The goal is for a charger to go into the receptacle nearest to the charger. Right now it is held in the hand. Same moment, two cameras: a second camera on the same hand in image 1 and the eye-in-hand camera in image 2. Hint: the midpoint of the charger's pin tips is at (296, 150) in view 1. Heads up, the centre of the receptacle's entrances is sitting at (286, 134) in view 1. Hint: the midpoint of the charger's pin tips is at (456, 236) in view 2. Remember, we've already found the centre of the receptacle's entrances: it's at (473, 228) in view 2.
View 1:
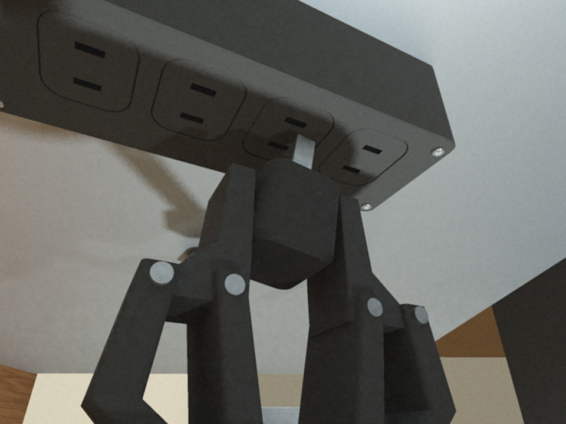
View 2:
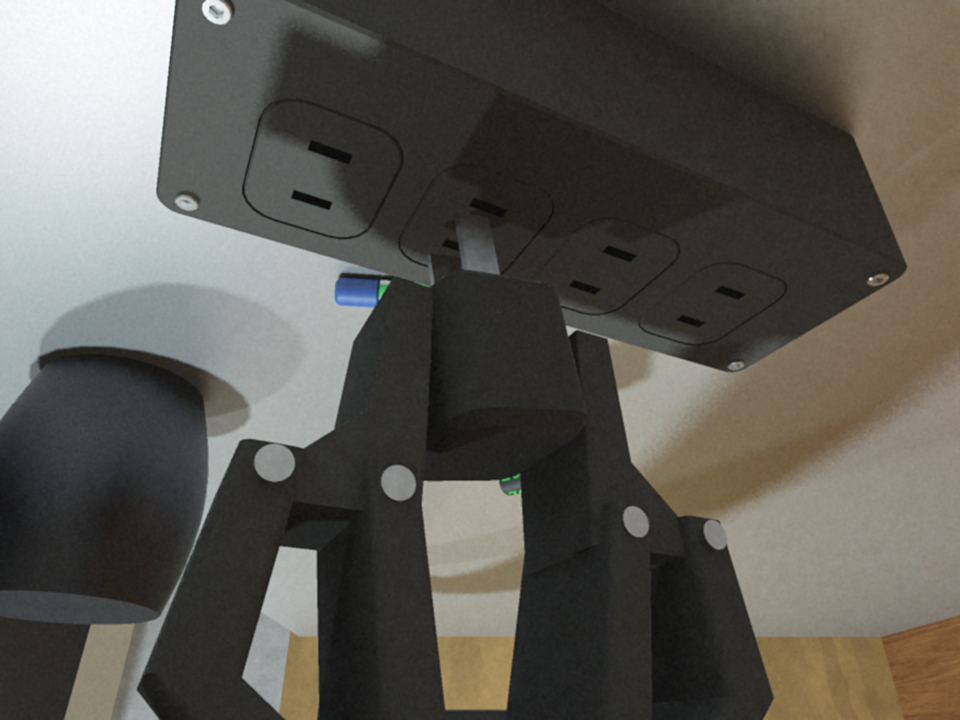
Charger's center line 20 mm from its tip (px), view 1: (287, 197)
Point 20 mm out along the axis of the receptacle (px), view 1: (287, 184)
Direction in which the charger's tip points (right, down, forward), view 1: [0.15, -0.81, 0.56]
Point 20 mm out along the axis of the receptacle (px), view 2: (473, 312)
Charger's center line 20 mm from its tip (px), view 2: (472, 328)
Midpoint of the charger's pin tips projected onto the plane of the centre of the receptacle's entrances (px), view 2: (456, 219)
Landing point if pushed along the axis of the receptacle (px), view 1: (296, 140)
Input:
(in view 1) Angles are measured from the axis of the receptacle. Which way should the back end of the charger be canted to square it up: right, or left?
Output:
It should be canted right.
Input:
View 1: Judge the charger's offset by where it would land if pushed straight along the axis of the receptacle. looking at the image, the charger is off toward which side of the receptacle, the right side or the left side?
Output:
the right side
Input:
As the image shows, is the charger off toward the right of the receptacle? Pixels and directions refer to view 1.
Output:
Yes
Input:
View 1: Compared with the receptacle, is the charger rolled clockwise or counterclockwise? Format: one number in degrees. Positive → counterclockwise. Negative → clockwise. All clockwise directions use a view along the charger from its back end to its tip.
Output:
0
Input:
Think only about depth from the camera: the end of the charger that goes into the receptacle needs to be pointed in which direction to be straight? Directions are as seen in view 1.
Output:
Toward the camera
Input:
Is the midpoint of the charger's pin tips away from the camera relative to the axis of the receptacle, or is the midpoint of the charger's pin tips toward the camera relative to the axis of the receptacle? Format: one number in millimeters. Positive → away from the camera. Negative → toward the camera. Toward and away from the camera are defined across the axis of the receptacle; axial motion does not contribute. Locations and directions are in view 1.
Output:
+2.7
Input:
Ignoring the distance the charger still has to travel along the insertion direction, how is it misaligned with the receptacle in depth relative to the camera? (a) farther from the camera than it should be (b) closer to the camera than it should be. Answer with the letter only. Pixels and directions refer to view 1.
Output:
a
